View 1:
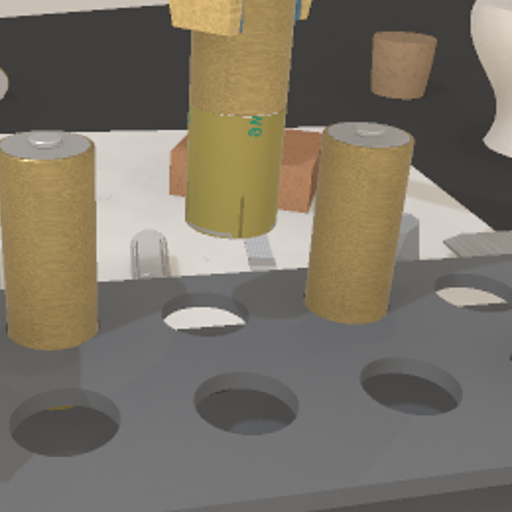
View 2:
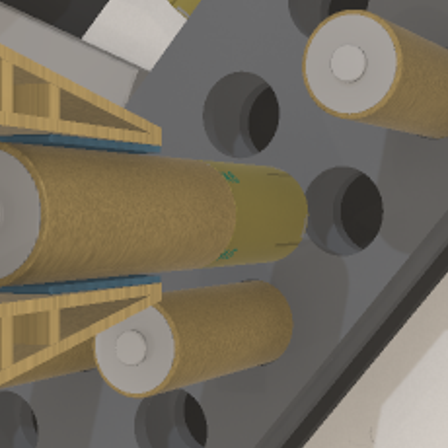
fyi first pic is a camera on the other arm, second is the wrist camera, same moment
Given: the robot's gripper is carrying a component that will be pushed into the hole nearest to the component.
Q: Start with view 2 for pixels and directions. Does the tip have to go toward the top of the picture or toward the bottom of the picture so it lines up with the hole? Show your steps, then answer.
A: Tip at (266, 214), hole at (341, 211)
Gap along the axis ≈ 22.6 mm
Pushed straight in, it lands at (322, 214)
Its miss has a component of 3.0 px toward the bottom of the picture
Scale that way ≈ 4.71 px/mm
Offset = 3.0 / 4.71 = 0.6 mm
So: Up
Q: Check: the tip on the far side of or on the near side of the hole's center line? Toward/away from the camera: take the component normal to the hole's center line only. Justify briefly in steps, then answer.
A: View 2: tip at (266, 214), hole at (341, 211)
View 1: tip at (230, 221), hole at (205, 313)
Let g be the gap along the axis, d the offset away from view 2's camera, and s the offset downward in view 2
s ≈ 0.6 mm
In view 2 it looks 14.2 mm out along the axis: 0.45 g + 0.89 d = 14.2
In view 1 it looks 18.6 mm out along the axis: 0.87 g - 0.28 d + 0.41 s = 18.6
Solving: g = 22.6 mm, d = 4.5 mm
So: Far side
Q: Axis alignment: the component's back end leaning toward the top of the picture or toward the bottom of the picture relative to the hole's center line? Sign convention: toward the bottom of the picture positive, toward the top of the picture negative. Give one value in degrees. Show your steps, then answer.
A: Tip at (266, 214)
50 mm back along its center line: (73, 214)
If it were straight, that would be at (73, 214)
The difference has a component of 0.0 px toward the bottom of the picture
At about 7.19 px/mm, that's 0.0 / 7.19 = 0.0 mm
Its back end leans asin(0.0 / 50) = 0° that way
So: 0
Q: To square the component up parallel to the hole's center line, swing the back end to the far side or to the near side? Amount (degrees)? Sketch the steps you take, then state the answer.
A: If it were straight, the component would be seen about 31° from end-on
It's seen about 31° from end-on
Its back end leans 31 - 31 = 0°
So: 0 degrees
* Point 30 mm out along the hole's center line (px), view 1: (211, 181)
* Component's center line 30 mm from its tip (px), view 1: (239, 71)
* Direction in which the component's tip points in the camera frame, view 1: [-0.04, 0.90, 0.43]
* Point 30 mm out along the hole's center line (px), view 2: (266, 210)
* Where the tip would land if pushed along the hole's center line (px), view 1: (224, 319)
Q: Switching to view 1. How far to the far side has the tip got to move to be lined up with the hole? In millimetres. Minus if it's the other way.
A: 2.0
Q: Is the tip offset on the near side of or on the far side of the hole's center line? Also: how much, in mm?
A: Near side, 2.0 mm
